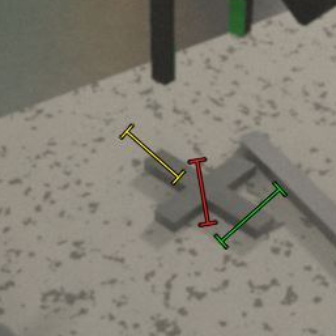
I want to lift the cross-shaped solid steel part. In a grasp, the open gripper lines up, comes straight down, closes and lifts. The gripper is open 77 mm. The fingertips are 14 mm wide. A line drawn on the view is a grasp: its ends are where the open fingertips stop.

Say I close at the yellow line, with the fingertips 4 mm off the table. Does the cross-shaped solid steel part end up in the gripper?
No.
